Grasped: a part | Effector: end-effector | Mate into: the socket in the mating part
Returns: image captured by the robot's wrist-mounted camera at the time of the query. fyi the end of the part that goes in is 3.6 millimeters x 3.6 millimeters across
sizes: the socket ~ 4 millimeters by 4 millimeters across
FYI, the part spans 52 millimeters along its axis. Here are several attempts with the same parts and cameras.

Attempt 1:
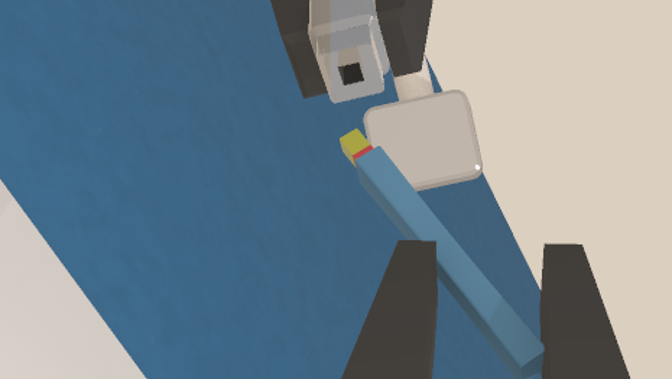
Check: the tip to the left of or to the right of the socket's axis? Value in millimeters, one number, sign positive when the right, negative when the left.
-1
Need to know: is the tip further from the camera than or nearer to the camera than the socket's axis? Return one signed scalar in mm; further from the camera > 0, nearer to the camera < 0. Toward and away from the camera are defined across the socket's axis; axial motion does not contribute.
-4
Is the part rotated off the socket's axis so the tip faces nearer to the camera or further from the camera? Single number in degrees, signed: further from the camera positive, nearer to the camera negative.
-17.0
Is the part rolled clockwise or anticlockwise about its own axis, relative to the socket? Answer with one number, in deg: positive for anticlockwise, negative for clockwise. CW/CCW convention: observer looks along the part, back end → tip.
-1.0
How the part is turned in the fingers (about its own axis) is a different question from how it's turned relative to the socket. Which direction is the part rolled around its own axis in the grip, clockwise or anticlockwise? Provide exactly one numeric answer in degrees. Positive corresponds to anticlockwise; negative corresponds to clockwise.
2.6
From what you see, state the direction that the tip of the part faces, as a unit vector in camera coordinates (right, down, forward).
[-0.58, -0.72, 0.37]

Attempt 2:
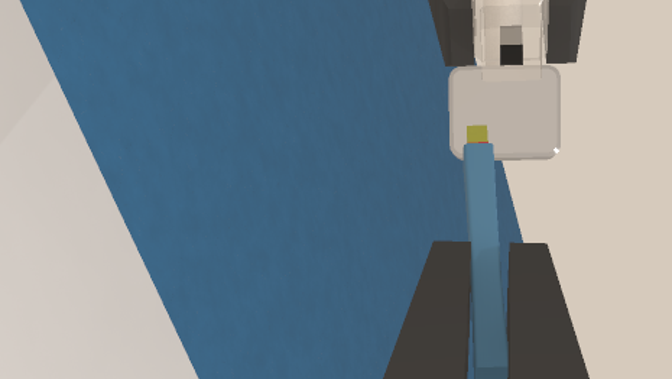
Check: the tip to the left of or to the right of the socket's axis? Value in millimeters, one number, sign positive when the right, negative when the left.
-6
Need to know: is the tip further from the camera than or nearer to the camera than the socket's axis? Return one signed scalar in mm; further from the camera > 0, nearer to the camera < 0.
8
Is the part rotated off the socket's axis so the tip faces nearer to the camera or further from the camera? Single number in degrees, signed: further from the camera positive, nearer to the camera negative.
-7.1
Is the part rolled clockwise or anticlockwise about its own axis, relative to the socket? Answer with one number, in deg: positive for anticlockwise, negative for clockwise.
-2.4
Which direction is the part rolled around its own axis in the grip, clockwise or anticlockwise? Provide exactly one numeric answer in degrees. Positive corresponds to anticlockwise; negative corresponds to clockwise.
-0.4
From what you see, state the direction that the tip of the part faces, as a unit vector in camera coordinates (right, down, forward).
[-0.04, -0.80, 0.60]
